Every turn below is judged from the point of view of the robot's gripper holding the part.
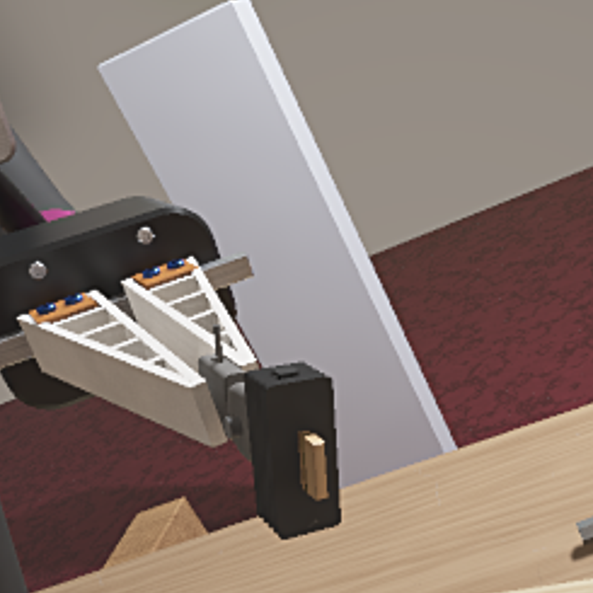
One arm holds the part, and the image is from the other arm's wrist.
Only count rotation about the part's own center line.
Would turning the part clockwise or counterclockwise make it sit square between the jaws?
Clockwise
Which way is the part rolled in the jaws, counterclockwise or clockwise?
Counterclockwise
